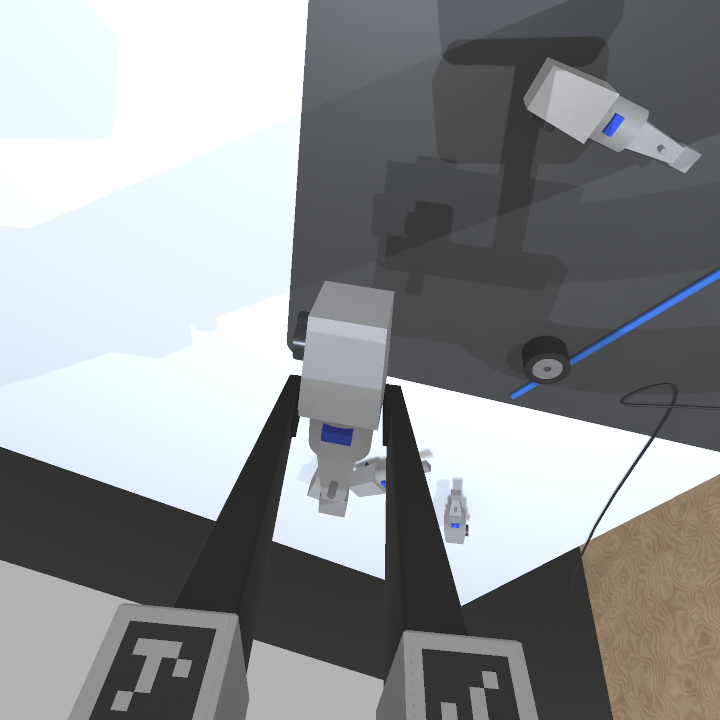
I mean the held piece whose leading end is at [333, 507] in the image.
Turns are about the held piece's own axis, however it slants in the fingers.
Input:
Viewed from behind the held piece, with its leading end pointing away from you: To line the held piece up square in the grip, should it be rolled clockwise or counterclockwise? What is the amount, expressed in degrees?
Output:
7° counterclockwise
